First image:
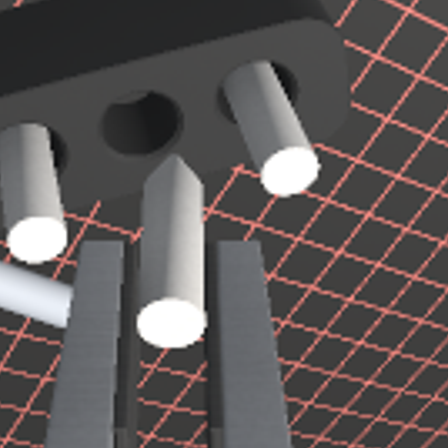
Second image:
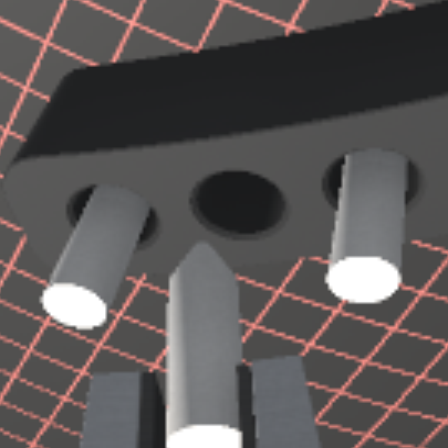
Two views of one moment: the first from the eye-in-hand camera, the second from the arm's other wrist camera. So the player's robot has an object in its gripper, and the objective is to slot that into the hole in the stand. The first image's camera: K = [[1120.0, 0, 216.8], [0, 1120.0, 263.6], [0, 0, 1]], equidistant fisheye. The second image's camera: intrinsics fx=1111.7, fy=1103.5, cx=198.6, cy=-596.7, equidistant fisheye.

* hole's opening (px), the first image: (140, 127)
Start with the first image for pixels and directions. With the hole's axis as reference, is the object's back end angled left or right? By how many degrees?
left, 11 degrees
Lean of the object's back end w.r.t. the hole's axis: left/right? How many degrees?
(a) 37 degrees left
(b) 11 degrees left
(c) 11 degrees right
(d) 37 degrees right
b
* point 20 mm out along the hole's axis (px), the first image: (165, 209)
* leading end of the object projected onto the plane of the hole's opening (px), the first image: (161, 125)
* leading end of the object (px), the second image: (202, 247)
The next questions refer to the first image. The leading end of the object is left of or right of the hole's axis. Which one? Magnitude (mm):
right, 3.2 mm
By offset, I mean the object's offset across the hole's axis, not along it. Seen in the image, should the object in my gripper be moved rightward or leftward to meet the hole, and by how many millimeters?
Leftward, 3.2 mm
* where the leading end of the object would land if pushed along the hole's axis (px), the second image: (215, 205)
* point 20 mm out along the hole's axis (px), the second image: (212, 302)
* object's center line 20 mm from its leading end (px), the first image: (172, 247)
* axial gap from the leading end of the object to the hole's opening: 9.1 mm
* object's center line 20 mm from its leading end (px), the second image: (204, 353)
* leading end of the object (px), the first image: (173, 160)
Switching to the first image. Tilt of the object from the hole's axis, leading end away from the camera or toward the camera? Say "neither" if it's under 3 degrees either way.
away
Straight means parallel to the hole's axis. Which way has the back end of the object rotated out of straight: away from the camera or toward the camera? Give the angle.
Toward the camera, 5°
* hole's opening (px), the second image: (239, 206)
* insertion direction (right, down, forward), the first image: [-0.22, -0.66, 0.72]
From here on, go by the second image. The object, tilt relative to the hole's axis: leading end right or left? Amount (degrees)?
left, 12 degrees
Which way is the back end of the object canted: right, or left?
It's canted right.
